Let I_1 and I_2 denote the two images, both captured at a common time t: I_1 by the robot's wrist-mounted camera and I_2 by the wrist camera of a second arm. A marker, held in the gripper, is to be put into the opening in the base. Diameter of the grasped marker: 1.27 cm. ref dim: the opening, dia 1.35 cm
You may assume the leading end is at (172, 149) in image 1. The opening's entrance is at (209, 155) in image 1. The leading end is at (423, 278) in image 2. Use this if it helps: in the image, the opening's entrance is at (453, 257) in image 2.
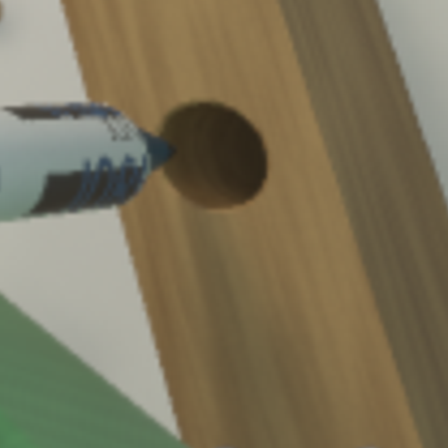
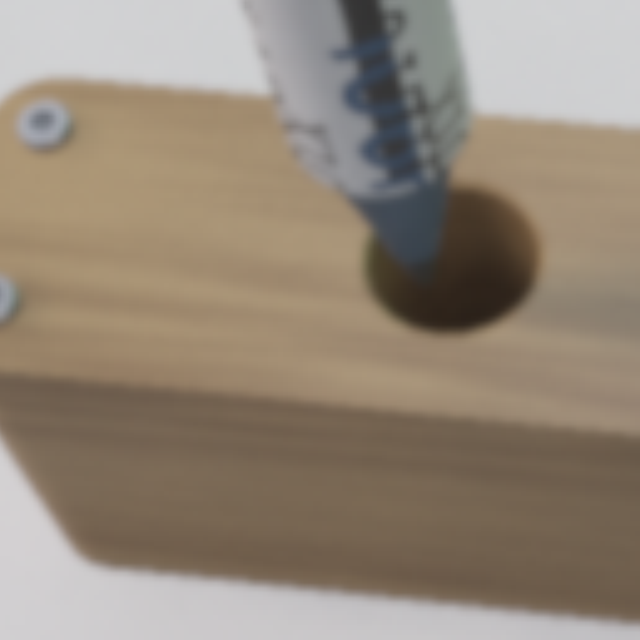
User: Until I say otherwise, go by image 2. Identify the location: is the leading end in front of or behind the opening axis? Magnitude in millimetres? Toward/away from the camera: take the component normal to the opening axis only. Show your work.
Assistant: Image 2: leading end at (423, 278), opening at (453, 257)
Image 1: leading end at (172, 149), opening at (209, 155)
Let g be the gap along the axis, d the offset away from image 2's camera, and s the offset to the right in image 2
s ≈ -2.6 mm
In image 2 it looks -1.1 mm out along the axis: 0.54 g + 0.84 d + 0.01 s = -1.1
In image 1 it looks 4.1 mm out along the axis: 0.37 g - 0.87 d - 0.34 s = 4.1
Solving: g = 2.3 mm, d = -2.7 mm
=> In front, 2.7 mm
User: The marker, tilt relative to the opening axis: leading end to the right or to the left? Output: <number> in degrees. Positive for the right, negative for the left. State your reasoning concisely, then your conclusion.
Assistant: Leading end at (423, 278)
30 mm back along its center line: (358, 37)
If it were straight, that would be at (365, 32)
The difference has a component of 7.9 px to the left
At about 15.82 px/mm, that's 7.9 / 15.82 = 0.5 mm
Its back end leans asin(0.5 / 30) = 1° that way, so its leading end points to the right
=> +1
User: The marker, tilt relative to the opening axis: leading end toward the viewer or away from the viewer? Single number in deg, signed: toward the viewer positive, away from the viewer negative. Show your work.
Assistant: If it were straight, the marker would be seen about 32° from end-on
It's seen about 32° from end-on
Its back end leans 32 - 32 = 0°
=> 0
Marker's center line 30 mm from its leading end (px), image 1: (60, 158)
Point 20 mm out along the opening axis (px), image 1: (142, 163)
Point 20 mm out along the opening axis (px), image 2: (421, 104)
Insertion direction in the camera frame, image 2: [0.02, 0.46, 0.89]
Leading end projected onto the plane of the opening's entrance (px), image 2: (427, 293)
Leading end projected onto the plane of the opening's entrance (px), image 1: (179, 148)
